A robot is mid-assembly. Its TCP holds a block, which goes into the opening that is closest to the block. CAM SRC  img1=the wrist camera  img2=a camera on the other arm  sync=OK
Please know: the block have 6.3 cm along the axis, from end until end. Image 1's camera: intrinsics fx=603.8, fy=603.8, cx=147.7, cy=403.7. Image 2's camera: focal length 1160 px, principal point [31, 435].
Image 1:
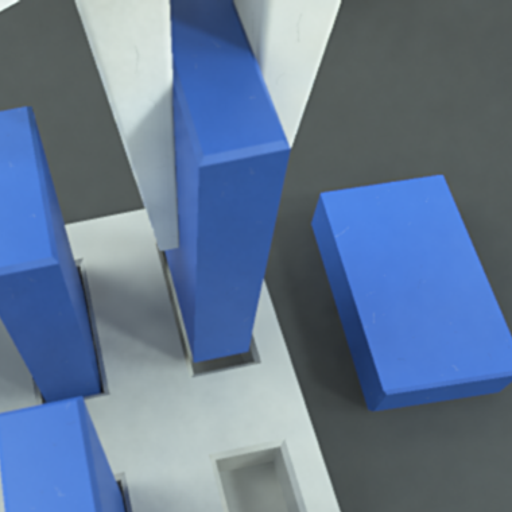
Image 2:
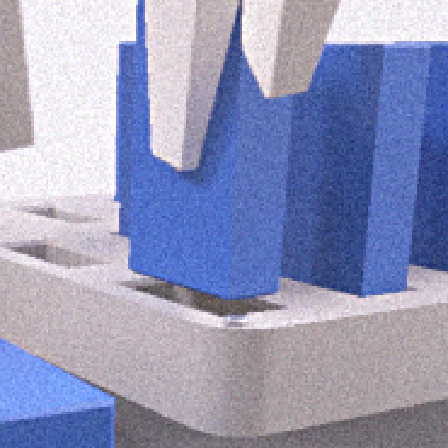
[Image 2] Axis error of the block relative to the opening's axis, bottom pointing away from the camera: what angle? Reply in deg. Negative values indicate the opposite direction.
0
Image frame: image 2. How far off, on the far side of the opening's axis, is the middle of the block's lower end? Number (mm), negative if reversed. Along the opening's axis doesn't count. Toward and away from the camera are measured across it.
0
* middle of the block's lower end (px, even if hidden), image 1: [203, 296]
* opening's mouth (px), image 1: [206, 300]
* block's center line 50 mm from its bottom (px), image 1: [211, 133]
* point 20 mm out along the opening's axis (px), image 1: [209, 250]
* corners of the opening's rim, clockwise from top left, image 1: [161, 246], [217, 235], [255, 359], [193, 372]
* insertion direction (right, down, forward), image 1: [0.05, 0.38, 0.92]
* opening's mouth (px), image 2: [196, 294]
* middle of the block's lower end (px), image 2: [200, 283]
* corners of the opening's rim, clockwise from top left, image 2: [119, 283], [174, 276], [281, 307], [222, 315]
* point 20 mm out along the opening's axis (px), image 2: [200, 198]
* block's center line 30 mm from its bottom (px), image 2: [207, 136]
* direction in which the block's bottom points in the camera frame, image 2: [0.00, 0.95, 0.32]
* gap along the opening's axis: 2 mm
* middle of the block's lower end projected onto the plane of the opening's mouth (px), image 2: [199, 294]
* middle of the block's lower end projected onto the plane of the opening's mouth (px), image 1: [203, 301]
